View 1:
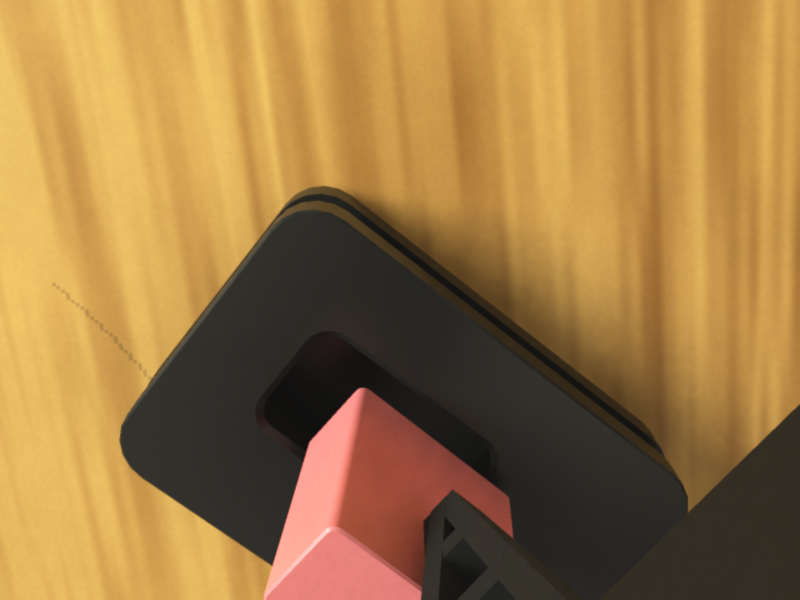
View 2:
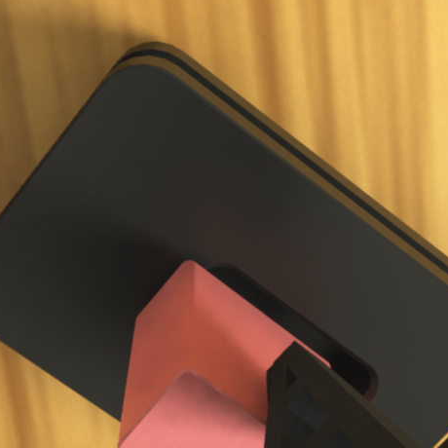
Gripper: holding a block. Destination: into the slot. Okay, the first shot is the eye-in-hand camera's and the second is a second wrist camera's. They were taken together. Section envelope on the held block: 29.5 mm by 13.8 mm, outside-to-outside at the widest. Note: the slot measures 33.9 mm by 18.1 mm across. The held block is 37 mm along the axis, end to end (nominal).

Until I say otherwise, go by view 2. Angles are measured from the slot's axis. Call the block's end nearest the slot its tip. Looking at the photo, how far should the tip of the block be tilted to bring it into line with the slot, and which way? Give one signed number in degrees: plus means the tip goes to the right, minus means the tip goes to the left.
3.1°
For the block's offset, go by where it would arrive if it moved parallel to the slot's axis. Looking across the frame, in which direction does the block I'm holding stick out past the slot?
To the left.
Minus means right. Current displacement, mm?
4.8 mm
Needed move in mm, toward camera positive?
-4.6 mm
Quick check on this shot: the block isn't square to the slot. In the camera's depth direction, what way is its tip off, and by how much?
Away from the camera, 3.2°
